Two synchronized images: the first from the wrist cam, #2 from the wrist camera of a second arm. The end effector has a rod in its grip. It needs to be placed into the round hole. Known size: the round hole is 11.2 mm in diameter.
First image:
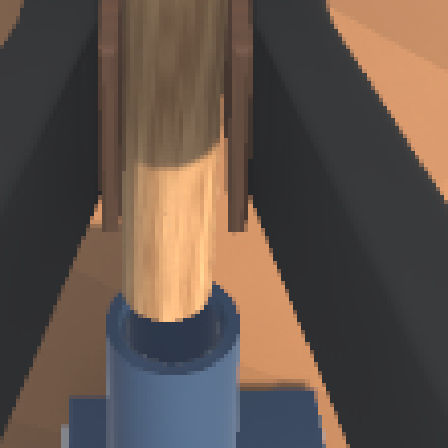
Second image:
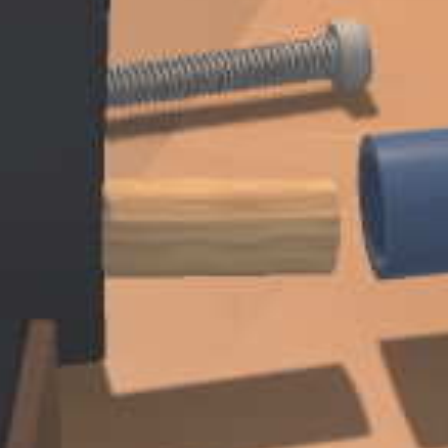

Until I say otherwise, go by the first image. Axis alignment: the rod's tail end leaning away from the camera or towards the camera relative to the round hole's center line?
towards
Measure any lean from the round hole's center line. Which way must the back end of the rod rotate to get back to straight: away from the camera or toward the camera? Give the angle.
Away from the camera, 5°
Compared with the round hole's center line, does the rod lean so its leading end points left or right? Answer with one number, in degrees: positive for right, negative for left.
-1
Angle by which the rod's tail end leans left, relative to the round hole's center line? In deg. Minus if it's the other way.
-1
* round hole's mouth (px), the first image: x=172, y=321
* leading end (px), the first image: x=166, y=284
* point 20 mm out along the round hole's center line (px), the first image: x=173, y=194
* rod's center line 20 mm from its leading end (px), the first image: x=170, y=166
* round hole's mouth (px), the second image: x=372, y=207
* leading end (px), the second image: x=330, y=225
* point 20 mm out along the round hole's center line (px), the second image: x=193, y=226
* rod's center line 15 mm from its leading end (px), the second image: x=194, y=227
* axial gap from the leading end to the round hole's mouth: 5 mm
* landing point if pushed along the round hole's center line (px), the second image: x=373, y=220
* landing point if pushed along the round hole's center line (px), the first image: x=166, y=314
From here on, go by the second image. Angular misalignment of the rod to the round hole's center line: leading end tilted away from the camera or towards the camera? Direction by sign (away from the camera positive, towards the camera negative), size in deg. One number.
2
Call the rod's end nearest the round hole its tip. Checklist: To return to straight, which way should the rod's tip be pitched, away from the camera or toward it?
The tip should be pitched 2° toward the camera.
